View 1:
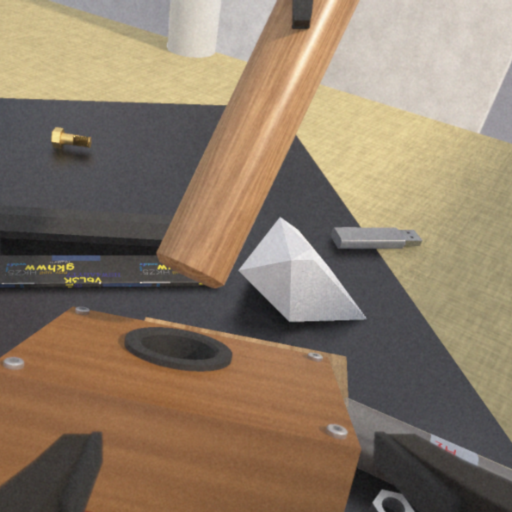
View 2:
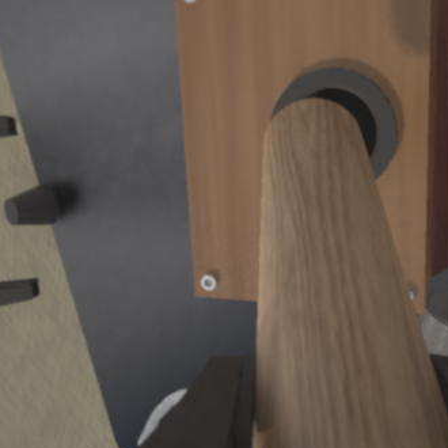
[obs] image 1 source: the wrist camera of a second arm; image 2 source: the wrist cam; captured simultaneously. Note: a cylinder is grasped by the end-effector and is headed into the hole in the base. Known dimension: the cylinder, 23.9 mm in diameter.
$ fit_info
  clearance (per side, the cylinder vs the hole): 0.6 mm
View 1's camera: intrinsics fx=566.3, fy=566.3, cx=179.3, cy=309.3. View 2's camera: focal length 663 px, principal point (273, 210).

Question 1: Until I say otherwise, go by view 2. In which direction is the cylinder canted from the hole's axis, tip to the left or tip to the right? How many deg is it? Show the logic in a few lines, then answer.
Tip at (312, 142)
50 mm back along its center line: (326, 251)
If it were straight, that would be at (246, 185)
The difference has a component of 75.3 px to the right
At about 5.47 px/mm, that's 75.3 / 5.47 = 13.8 mm
Its back end leans asin(13.8 / 50) = 16° that way, so its tip points to the left
=> 16 degrees left
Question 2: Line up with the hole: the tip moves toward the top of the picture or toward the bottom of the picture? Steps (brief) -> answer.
Tip at (312, 142), hole at (331, 133)
Gap along the axis ≈ 23.4 mm
Pushed straight in, it lands at (331, 129)
Its miss has a component of 4.1 px toward the top of the picture
Scale that way ≈ 3.59 px/mm
Offset = 4.1 / 3.59 = 1.1 mm
=> down
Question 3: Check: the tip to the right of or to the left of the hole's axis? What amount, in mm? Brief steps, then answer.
Tip at (312, 142), hole at (331, 133)
Gap along the axis ≈ 23.4 mm
Pushed straight in, it lands at (331, 129)
Its miss has a component of 0.2 px to the right
Scale that way ≈ 3.54 px/mm
Offset = 0.2 / 3.54 = 0.1 mm
=> 0.1 mm right
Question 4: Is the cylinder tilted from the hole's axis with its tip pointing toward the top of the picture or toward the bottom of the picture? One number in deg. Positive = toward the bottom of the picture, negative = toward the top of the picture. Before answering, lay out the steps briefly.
Tip at (312, 142)
50 mm back along its center line: (326, 251)
If it were straight, that would be at (246, 185)
The difference has a component of 64.6 px toward the bottom of the picture
At about 5.45 px/mm, that's 64.6 / 5.45 = 11.9 mm
Its back end leans asin(11.9 / 50) = 14° that way, so its tip points toward the top of the picture
=> -14
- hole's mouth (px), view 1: (179, 344)
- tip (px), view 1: (187, 275)
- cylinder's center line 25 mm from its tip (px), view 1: (221, 204)
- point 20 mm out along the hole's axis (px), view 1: (189, 286)
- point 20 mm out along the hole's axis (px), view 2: (315, 145)
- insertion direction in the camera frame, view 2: [0.28, -0.25, 0.93]
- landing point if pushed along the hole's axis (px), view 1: (175, 343)
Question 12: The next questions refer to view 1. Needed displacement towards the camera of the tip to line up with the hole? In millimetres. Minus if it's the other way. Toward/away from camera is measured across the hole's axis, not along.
0.2
